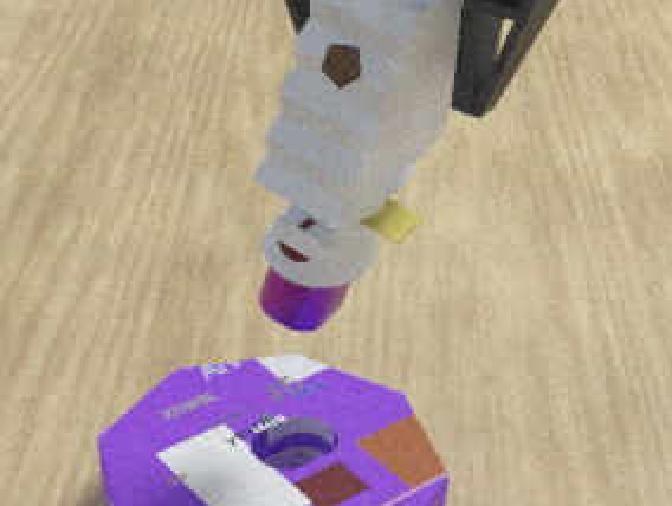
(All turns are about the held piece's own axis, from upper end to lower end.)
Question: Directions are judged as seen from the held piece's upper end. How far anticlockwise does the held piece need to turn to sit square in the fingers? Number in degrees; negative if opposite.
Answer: -7
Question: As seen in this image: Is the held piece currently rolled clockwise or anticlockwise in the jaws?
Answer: Anticlockwise
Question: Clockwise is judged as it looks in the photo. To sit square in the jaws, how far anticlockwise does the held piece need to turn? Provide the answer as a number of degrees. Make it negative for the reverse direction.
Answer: -7
